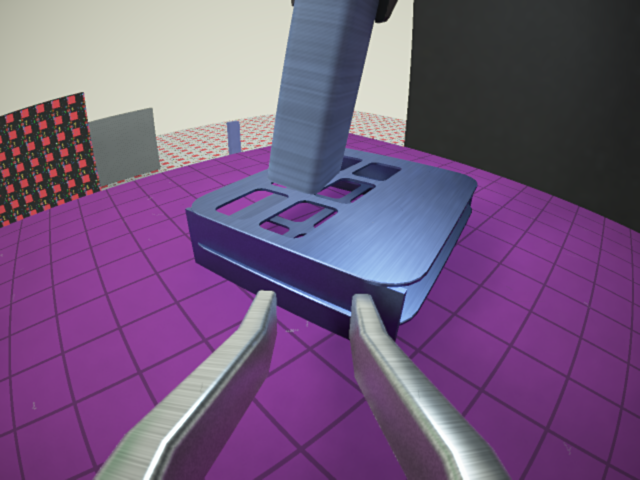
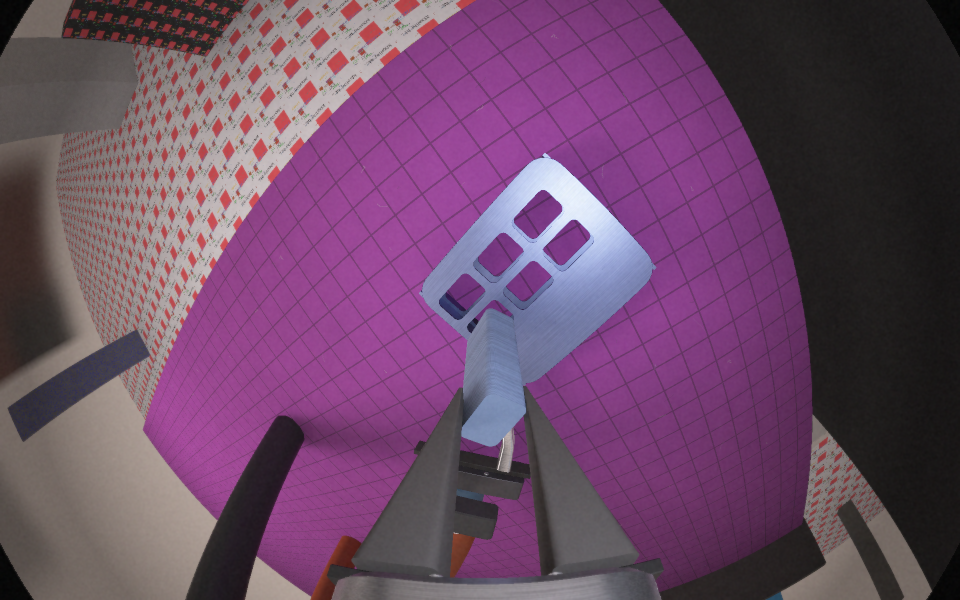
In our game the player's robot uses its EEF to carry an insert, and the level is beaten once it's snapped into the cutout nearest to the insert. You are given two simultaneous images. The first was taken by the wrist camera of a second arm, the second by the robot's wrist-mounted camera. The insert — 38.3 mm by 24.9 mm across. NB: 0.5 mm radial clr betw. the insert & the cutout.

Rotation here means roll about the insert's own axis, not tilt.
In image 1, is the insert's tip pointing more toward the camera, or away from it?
away
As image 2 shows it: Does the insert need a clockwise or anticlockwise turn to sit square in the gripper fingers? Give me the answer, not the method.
anticlockwise
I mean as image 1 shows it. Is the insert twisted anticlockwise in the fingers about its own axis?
no
